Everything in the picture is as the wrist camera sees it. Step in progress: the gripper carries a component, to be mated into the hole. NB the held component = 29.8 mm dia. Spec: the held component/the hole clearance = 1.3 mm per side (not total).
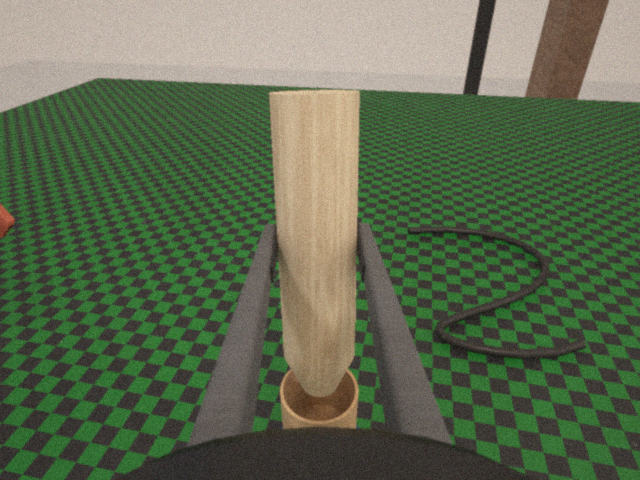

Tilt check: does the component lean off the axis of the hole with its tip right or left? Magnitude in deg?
right, 1 deg
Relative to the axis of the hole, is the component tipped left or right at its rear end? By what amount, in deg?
left, 1 deg
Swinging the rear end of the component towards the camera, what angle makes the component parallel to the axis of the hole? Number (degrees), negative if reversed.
+12
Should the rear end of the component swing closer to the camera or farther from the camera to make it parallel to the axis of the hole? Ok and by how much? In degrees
closer, 12 deg
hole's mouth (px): [319, 388]
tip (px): [319, 385]
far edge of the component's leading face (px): [319, 374]
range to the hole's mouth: 20.1 cm
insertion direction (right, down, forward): [0.01, 0.83, 0.56]
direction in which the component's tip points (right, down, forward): [0.02, 0.93, 0.38]
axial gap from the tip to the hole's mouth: 4 mm
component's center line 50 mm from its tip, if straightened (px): [319, 298]
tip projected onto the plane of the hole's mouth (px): [319, 391]
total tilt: 12 deg
